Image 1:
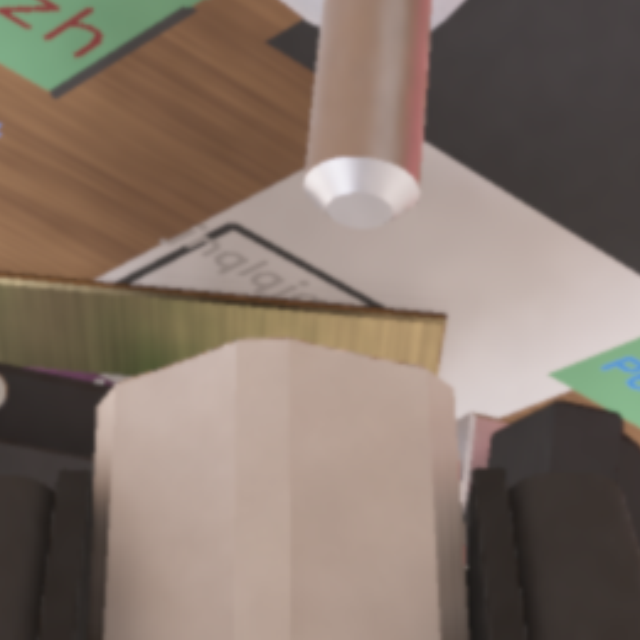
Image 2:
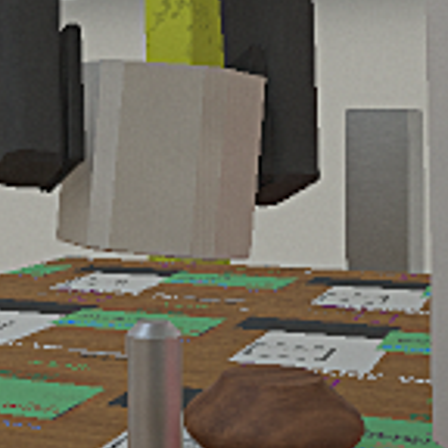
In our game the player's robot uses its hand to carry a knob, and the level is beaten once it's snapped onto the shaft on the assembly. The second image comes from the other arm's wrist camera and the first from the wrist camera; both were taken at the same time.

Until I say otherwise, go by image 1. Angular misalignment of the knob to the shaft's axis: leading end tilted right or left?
Left
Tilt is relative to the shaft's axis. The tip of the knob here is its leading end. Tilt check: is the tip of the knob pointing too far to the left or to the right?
left
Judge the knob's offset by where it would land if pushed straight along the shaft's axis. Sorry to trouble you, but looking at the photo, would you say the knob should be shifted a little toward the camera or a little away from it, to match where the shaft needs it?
toward
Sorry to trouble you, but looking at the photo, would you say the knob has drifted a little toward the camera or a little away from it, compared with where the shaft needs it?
away
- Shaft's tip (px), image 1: (359,210)
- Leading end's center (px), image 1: (282,426)
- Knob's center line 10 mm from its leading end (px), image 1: (282,585)
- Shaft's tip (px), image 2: (154,321)
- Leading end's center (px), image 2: (152,248)
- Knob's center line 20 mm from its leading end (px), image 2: (166,77)
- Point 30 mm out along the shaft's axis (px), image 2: (152,82)
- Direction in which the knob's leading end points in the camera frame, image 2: [-0.09, 1.00, -0.01]
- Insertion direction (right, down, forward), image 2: [0.01, 1.00, 0.02]
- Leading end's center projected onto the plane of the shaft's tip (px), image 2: (152,335)
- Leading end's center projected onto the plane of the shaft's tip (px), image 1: (297,280)
